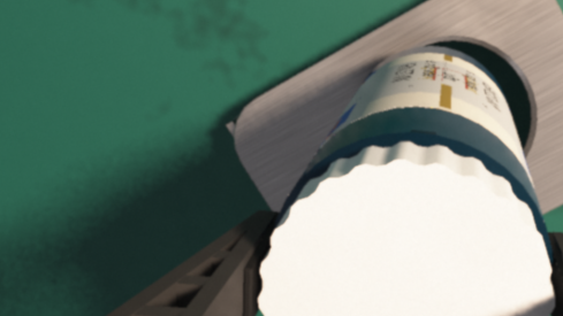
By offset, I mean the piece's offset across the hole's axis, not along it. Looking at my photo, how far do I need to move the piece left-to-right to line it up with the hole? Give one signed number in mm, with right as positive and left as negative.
+8.3 mm

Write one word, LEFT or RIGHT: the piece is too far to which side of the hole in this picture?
LEFT

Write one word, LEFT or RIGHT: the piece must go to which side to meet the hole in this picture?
RIGHT

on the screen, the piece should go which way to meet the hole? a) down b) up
a

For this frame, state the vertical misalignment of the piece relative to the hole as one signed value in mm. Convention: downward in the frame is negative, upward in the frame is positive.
+1.9 mm

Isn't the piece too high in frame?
Yes
